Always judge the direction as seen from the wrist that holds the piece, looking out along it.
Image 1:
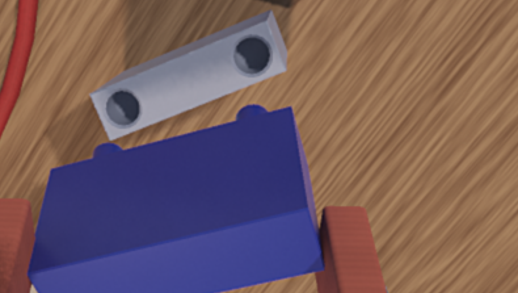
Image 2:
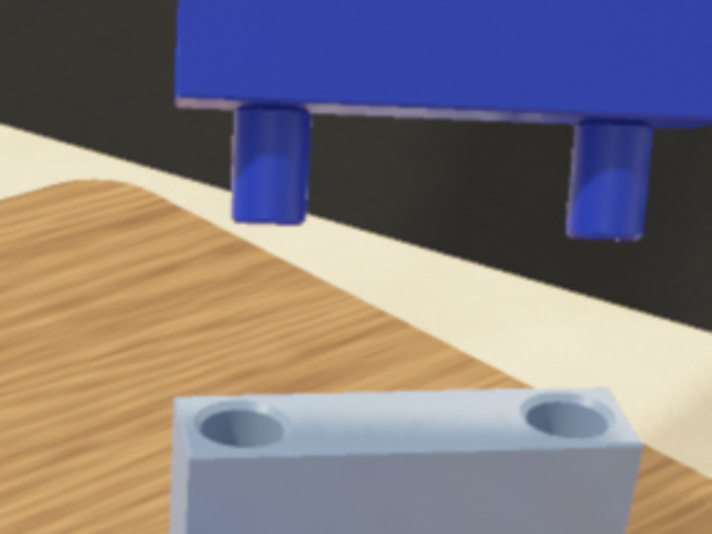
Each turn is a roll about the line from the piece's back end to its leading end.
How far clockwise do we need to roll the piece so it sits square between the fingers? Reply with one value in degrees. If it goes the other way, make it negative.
18.8
